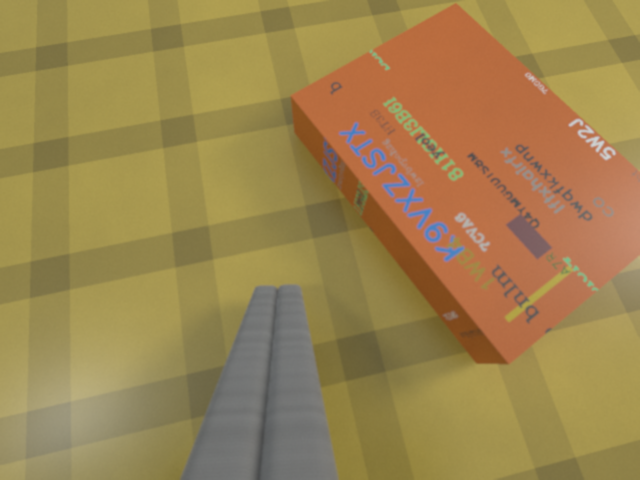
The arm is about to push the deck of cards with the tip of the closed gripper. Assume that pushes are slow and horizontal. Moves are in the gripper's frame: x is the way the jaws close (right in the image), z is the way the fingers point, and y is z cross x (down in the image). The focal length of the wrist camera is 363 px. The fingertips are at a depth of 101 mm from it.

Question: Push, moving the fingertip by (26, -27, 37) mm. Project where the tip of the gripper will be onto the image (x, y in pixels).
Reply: (360, 150)

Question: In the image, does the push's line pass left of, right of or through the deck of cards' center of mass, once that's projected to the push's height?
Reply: Left of it

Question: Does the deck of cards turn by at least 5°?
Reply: Yes
